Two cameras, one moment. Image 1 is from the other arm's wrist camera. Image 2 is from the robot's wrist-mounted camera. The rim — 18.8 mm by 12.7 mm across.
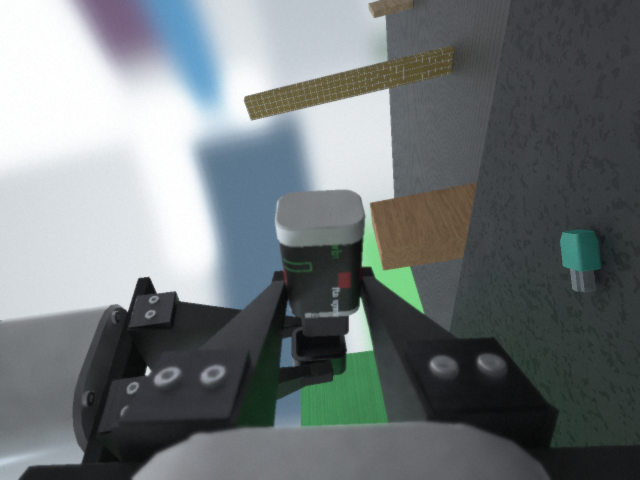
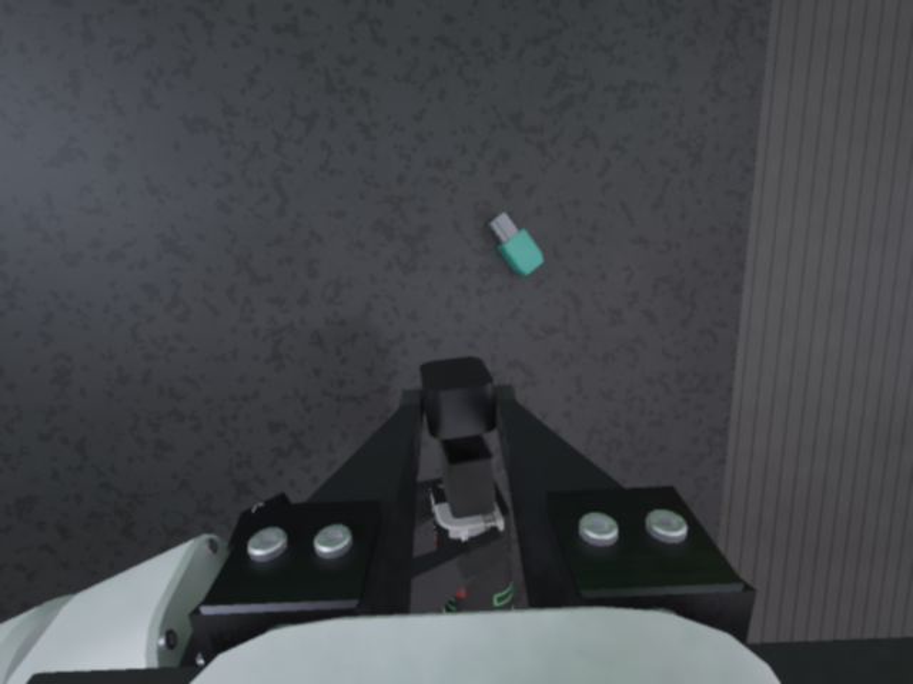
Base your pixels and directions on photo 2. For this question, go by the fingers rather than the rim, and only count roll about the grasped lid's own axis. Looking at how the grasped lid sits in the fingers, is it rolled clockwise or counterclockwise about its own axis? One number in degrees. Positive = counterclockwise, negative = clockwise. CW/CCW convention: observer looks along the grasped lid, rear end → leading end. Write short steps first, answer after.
Across its leading end, its midline runs from (426, 421) to (490, 412)
Square in the fingers, that would run from (426, 420) to (490, 414)
So it's rolled about 7° counterclockwise
Final answer: 7

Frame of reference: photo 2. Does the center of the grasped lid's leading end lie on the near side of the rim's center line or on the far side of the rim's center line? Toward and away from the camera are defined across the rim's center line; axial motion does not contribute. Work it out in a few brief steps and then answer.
Photo 2: leading end at (458, 417), rim at (464, 445)
Photo 1: leading end at (318, 341), rim at (325, 322)
Let g be the gap along the axis, d the offset away from photo 2's camera, and s the offset to the right in photo 2
s ≈ -1.2 mm
In photo 2 it looks 7.7 mm out along the axis: 0.88 g + 0.48 d = 7.7
In photo 1 it looks -3.5 mm across the axis (right is positive): 0.99 d - 0.17 s = -3.5
Solving: g = 10.8 mm, d = -3.7 mm
Final answer: near side

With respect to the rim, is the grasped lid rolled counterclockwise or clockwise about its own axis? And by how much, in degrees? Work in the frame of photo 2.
clockwise, 3°
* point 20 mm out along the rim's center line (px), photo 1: (326, 349)
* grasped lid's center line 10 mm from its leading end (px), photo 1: (319, 354)
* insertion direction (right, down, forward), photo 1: [-0.06, -0.77, -0.64]
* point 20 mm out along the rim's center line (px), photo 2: (460, 380)
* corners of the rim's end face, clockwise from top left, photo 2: (437, 434), (478, 428), (494, 458), (448, 465)
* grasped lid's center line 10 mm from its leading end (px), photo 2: (455, 383)
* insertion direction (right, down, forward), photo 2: [0.07, 0.96, 0.28]
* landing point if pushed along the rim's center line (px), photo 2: (460, 452)
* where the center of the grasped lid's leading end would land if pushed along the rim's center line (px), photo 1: (317, 326)

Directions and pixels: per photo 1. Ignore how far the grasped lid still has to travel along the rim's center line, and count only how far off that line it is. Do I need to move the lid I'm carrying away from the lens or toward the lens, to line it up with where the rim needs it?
I need to move it away from the lens.

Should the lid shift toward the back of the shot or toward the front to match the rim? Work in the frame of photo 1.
Toward the back
